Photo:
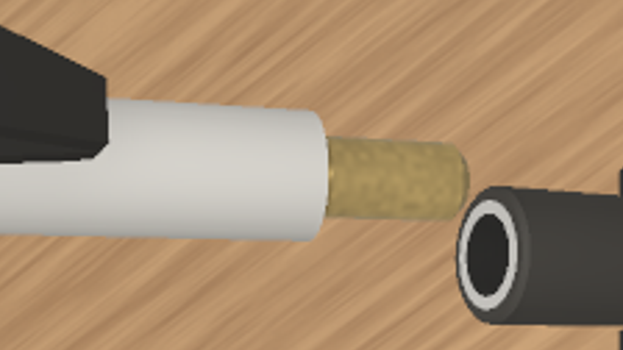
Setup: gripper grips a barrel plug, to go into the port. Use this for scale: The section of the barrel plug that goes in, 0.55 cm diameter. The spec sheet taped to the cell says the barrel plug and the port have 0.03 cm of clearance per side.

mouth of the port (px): (487, 255)
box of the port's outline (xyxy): [466, 213, 509, 296]
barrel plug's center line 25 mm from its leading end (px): (94, 167)

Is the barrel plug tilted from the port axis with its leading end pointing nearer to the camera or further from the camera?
nearer
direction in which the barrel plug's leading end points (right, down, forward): [0.90, -0.02, 0.43]
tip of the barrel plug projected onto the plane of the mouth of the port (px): (506, 186)

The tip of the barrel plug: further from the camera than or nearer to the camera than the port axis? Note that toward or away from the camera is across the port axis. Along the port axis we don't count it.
nearer
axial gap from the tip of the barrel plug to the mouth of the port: 4.0 mm
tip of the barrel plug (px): (458, 182)

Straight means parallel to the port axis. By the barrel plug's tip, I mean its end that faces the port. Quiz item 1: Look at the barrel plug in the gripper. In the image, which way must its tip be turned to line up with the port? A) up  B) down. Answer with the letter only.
B

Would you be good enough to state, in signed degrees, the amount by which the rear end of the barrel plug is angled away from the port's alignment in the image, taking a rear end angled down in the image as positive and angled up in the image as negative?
+2°
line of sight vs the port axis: 58 degrees
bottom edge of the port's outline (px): (485, 296)

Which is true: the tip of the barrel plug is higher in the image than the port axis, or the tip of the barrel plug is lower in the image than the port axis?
higher

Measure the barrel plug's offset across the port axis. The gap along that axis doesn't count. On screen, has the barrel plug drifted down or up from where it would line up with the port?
Up
